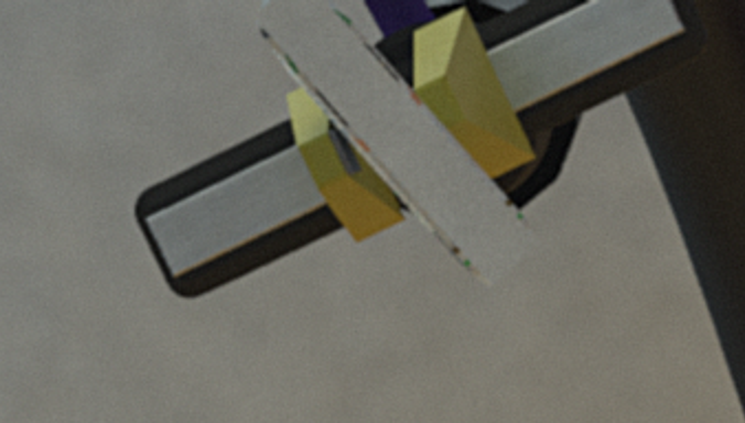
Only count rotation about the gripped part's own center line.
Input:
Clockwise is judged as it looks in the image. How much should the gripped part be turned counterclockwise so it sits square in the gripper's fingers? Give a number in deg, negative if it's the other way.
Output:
-16
